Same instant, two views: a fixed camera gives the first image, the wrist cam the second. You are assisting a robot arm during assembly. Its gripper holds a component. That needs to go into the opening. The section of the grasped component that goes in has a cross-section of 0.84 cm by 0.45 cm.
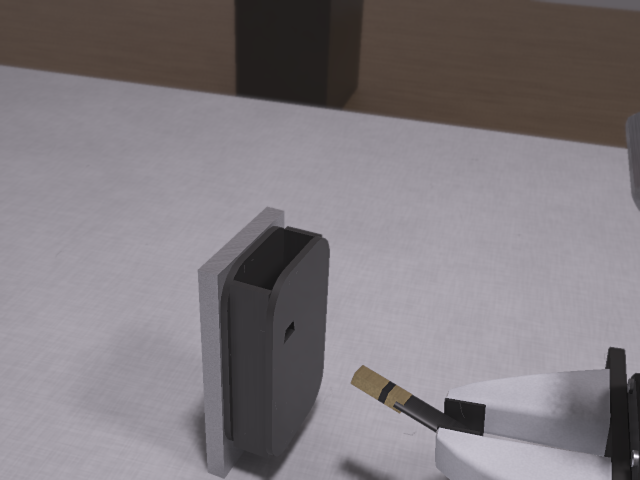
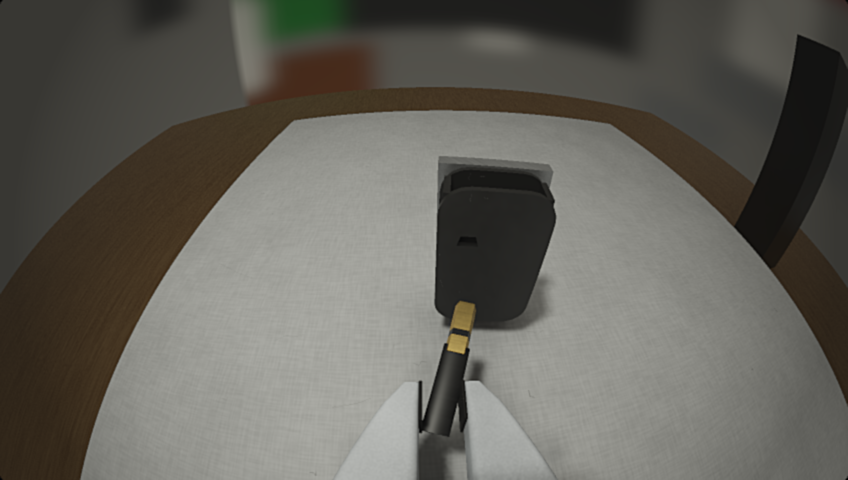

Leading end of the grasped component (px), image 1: (357, 373)
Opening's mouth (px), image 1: (289, 331)
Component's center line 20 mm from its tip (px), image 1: (404, 401)
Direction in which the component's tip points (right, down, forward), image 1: [-0.82, -0.44, 0.37]
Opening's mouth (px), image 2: (467, 241)
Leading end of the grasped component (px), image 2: (466, 305)
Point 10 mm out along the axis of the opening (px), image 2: (468, 257)
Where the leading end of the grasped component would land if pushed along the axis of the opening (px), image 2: (466, 258)
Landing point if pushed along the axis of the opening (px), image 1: (289, 352)

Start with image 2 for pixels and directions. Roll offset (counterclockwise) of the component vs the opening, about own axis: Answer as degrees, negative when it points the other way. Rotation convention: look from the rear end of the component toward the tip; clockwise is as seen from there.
-1

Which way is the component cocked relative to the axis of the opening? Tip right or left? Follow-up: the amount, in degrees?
11 degrees right

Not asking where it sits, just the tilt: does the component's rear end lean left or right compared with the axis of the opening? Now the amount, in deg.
11 degrees left

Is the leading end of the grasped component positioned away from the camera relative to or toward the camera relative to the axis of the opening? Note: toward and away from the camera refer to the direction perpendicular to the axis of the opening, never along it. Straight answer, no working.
Away

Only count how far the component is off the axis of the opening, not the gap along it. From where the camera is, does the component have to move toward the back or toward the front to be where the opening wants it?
front

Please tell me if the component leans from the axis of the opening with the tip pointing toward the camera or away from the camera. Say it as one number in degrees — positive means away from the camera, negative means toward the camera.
-8

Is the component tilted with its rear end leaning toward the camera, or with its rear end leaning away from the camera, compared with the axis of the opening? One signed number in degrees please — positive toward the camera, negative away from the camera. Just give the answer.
-8
